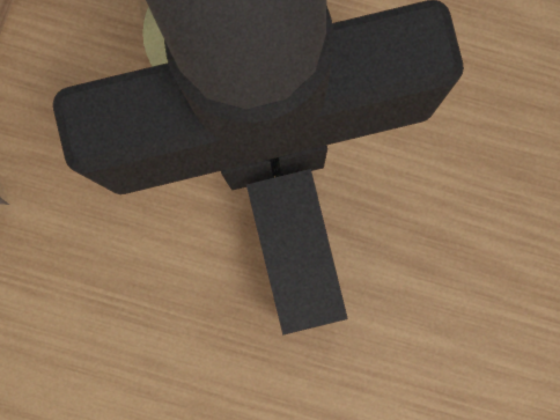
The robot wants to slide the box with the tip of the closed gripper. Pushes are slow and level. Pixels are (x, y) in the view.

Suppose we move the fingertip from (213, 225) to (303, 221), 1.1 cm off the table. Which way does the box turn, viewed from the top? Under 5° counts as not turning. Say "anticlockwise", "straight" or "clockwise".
clockwise
